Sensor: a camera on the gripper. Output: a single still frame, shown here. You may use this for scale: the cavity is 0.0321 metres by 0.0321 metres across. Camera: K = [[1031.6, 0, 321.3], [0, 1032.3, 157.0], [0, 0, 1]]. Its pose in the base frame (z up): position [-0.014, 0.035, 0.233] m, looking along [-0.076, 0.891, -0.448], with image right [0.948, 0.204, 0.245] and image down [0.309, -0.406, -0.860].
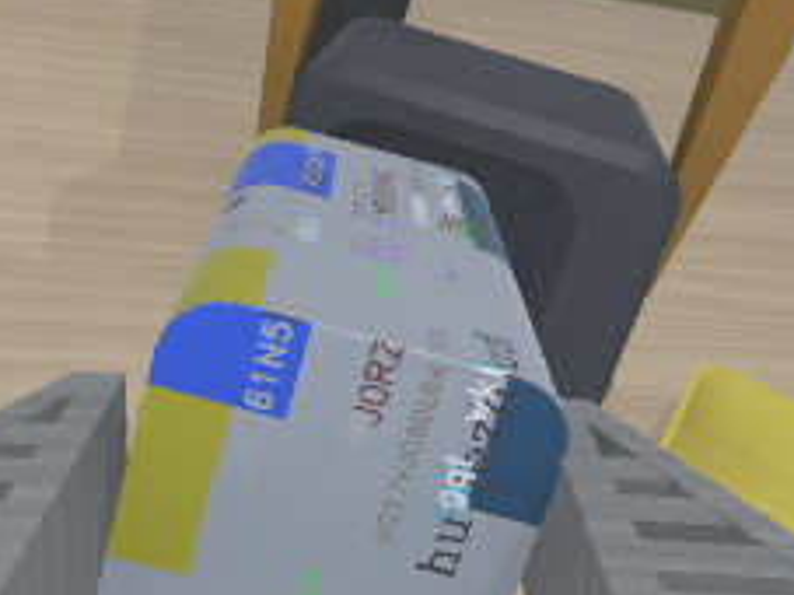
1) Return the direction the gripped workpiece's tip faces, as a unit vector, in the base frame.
[-0.10, 0.97, -0.20]
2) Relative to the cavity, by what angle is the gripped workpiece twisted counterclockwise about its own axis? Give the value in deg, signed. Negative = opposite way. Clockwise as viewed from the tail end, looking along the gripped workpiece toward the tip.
0.5
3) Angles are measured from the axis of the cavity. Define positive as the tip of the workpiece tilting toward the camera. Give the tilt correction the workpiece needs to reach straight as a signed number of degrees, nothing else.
3.9
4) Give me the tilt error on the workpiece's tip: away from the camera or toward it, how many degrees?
Away from the camera, 3.9°
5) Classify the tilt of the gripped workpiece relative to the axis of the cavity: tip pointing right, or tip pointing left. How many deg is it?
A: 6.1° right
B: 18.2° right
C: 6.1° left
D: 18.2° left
C
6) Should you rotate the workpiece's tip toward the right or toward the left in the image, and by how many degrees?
Toward the right, 6.1°
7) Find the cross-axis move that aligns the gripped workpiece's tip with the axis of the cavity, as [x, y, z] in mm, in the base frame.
[9.3, -0.2, -1.2]
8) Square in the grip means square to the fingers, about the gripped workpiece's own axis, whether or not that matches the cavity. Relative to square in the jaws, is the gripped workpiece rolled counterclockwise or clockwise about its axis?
clockwise
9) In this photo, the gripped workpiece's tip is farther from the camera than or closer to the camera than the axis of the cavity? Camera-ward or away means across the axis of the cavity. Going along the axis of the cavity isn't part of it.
closer
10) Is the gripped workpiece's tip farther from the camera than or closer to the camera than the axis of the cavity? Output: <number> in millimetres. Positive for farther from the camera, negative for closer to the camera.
-1.5
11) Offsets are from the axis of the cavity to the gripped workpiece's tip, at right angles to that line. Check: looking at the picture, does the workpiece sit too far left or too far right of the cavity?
Too far left
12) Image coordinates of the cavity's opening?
(418, 266)
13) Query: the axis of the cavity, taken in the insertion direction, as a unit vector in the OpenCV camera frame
[0.17, -0.29, 0.94]
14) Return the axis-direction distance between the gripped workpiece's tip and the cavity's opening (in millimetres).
9.2 mm
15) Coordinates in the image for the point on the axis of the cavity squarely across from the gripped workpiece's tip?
(412, 294)
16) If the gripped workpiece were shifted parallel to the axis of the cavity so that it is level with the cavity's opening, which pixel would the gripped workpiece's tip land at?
(354, 236)
